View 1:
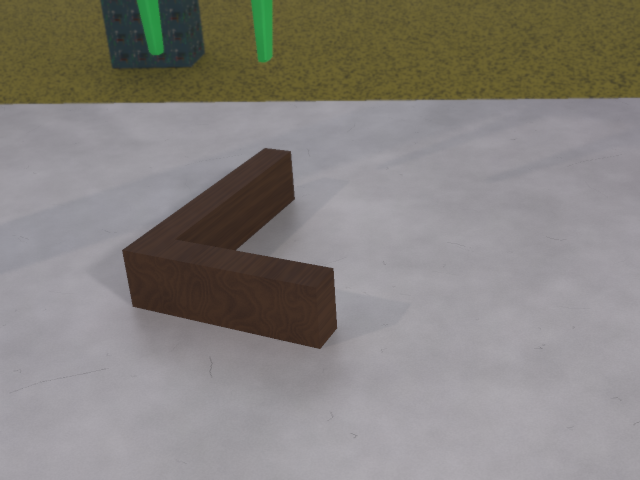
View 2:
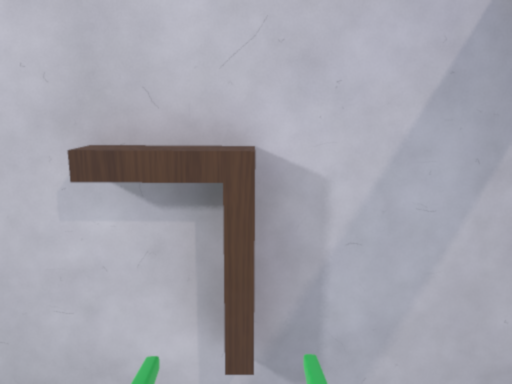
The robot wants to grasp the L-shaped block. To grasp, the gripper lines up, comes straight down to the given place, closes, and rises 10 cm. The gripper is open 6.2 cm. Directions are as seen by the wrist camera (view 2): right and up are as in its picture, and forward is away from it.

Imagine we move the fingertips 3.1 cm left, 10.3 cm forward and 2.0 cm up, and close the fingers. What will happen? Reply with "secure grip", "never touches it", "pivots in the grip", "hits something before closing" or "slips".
hits something before closing

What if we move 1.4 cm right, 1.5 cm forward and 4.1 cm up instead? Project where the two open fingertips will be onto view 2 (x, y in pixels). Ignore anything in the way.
[196, 261] and [328, 259]
